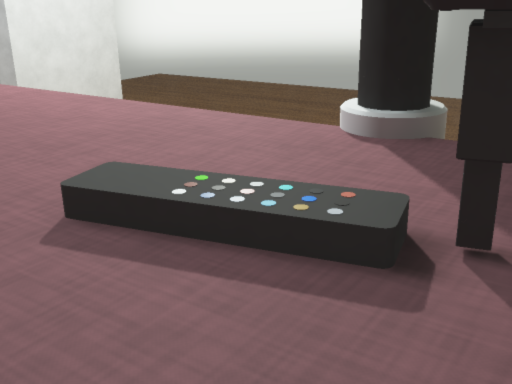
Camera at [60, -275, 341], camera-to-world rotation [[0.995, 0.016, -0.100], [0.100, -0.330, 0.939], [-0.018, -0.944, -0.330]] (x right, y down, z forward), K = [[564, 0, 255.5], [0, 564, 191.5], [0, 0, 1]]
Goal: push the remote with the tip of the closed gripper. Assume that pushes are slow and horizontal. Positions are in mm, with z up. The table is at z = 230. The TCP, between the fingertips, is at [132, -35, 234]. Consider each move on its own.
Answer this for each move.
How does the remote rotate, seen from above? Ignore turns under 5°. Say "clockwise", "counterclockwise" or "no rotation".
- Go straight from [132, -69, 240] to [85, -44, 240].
no rotation
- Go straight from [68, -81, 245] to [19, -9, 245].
counterclockwise
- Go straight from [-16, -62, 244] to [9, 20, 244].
clockwise
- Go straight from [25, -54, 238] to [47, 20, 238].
counterclockwise
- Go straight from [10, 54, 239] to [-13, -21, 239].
counterclockwise
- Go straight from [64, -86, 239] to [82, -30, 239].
counterclockwise
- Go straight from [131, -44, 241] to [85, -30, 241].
no rotation
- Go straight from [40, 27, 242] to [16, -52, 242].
clockwise
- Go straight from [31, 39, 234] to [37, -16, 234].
clockwise
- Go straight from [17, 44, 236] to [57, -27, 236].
clockwise
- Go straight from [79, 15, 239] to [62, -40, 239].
clockwise
